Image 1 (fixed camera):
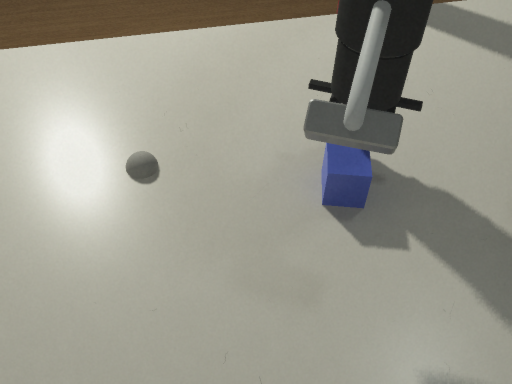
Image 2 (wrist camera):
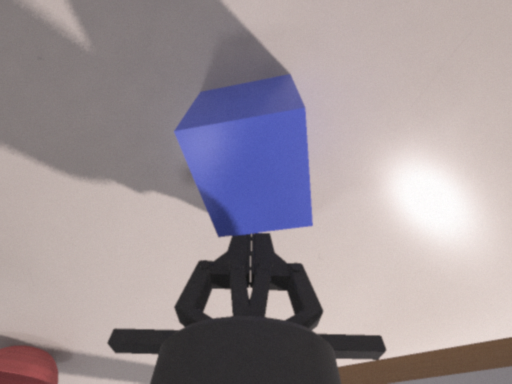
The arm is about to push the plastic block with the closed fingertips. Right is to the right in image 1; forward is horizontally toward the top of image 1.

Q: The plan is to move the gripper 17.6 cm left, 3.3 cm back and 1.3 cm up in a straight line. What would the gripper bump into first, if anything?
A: Nothing
